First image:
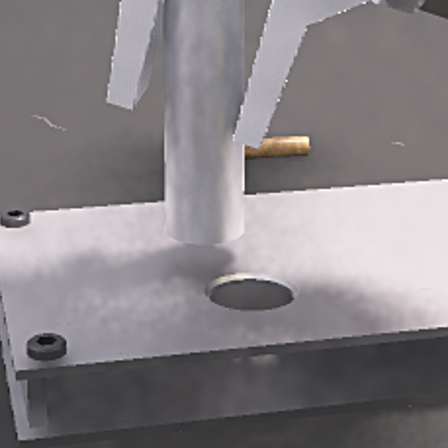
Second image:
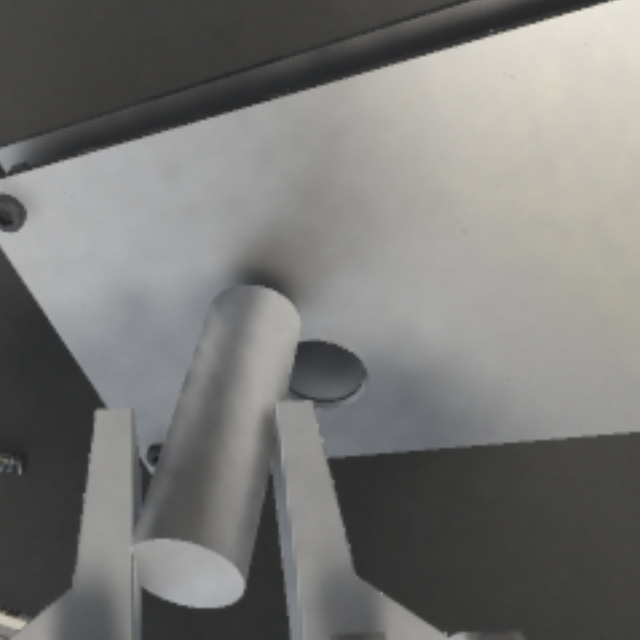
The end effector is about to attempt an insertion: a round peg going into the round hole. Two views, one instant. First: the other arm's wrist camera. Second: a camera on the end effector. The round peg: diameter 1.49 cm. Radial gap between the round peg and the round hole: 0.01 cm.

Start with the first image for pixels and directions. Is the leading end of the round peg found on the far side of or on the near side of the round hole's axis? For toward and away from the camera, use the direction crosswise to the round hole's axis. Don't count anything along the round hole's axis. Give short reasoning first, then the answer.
The first image: leading end at (204, 230), round hole at (251, 291)
The second image: leading end at (253, 321), round hole at (318, 375)
Let g be the gap along the axis, d the offset away from the first image's camera, and s the offset to the right in the first image
s ≈ -8.5 mm
In the first image it looks 11.4 mm out along the axis: 0.92 g + 0.4 d + 0.01 s = 11.4
In the second image it looks -6.7 mm out along the axis: 0.71 g - 0.69 d - 0.13 s = -6.7
Solving: g = 5.2 mm, d = 16.7 mm
Final answer: Far side
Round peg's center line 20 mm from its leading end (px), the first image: (204, 129)
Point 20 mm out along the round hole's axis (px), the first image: (251, 185)
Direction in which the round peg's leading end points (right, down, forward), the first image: [0.01, 0.97, 0.25]
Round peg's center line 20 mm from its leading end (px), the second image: (228, 413)
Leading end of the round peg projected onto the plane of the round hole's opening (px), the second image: (259, 300)
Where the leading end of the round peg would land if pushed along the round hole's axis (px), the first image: (204, 255)
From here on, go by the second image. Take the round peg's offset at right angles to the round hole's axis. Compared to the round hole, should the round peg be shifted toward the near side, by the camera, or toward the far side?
Toward the far side, 14.2 mm.
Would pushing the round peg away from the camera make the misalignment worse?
No
